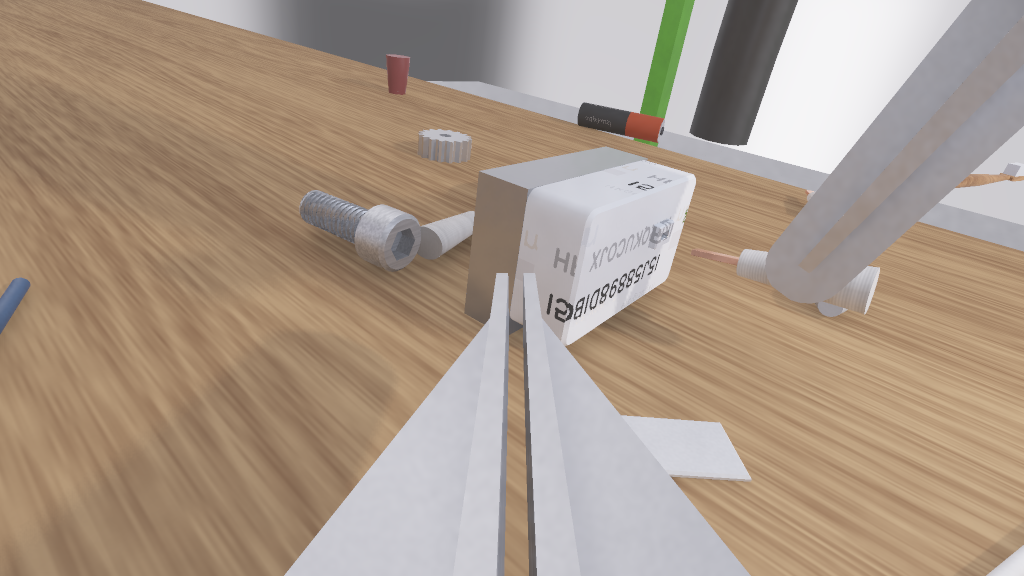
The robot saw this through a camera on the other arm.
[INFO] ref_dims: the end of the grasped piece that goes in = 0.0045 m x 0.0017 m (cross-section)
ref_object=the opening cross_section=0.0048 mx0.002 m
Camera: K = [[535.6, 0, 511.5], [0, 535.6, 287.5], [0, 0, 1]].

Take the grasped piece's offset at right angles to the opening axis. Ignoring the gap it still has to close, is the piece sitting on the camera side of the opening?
No
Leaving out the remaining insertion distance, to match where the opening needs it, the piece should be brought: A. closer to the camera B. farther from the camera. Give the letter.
A
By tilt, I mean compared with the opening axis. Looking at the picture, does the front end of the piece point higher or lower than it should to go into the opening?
lower
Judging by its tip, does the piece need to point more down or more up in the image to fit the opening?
up
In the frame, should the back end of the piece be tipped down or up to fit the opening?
down
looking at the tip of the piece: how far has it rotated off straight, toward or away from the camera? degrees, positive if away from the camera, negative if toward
+4.2°
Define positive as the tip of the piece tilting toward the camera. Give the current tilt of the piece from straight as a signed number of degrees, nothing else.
-4.2
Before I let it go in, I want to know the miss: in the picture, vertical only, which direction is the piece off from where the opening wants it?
Down
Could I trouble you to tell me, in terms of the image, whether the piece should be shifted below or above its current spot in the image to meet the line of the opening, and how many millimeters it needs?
Above, 1.5 mm
